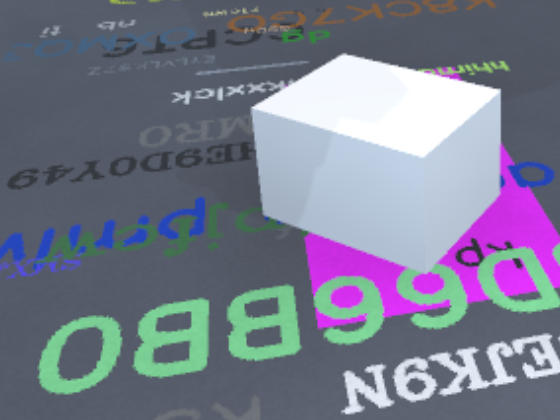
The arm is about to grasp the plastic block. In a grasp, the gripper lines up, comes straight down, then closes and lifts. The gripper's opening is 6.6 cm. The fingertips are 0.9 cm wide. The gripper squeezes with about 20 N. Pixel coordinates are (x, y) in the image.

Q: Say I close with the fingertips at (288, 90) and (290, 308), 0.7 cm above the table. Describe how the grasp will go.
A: A finger catches its edge, and pushes it aside.
